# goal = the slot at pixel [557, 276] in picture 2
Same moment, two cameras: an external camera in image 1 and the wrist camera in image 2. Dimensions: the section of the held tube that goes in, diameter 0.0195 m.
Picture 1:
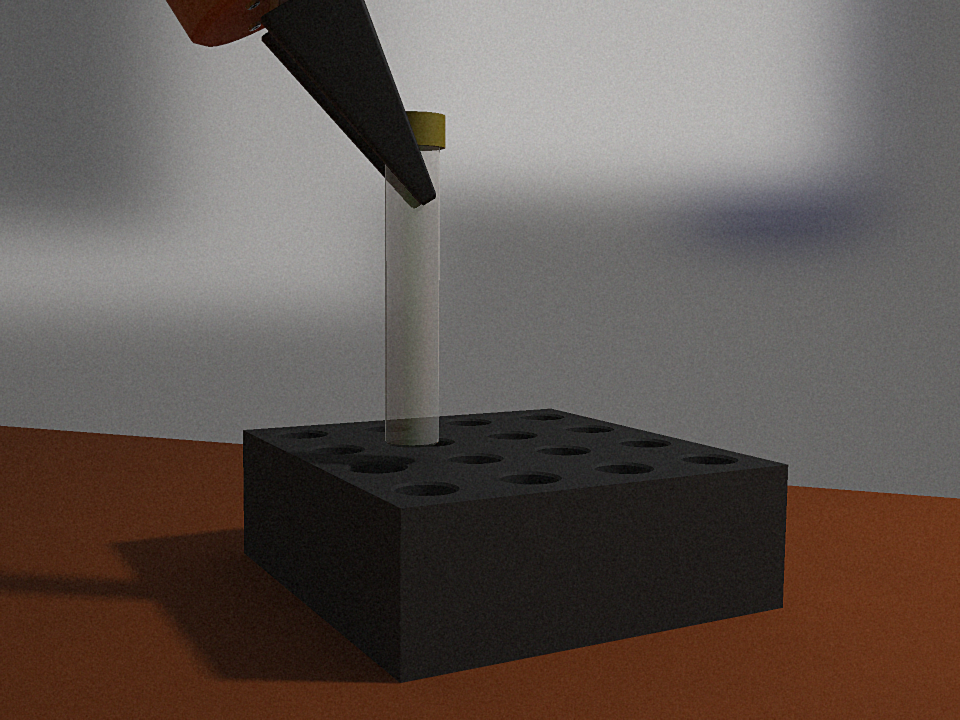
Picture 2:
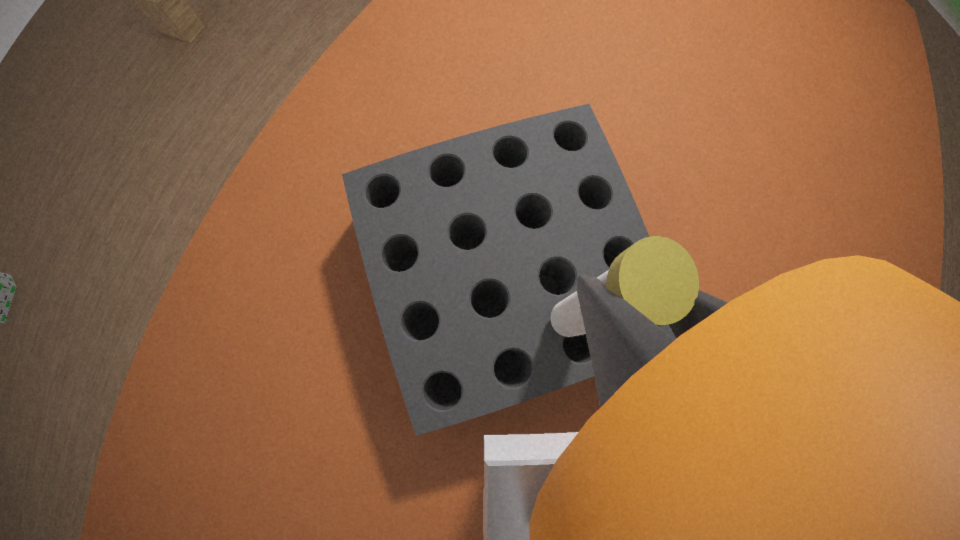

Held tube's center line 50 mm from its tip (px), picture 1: [412, 306]
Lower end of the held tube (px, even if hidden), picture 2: [568, 318]
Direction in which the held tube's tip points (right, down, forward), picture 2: [0.00, 0.19, 0.98]
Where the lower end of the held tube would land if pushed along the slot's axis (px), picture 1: [411, 461]
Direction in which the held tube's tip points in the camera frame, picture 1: [-0.01, 1.00, 0.10]
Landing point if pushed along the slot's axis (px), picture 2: [565, 319]
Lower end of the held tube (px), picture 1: [411, 443]
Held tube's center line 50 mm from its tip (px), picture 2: [593, 308]
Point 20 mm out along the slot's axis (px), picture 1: [474, 404]
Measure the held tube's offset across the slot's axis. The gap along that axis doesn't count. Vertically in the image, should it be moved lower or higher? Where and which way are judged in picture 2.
Higher
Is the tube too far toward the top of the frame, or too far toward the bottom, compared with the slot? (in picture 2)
Too far toward the bottom
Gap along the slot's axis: 6.8 mm
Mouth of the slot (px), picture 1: [473, 458]
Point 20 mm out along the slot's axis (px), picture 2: [565, 268]
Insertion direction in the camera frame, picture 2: [0.00, 0.20, 0.98]
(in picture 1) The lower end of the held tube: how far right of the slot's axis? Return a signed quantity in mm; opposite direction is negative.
-22.8
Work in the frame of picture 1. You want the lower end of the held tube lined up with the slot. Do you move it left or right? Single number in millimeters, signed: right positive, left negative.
+22.8
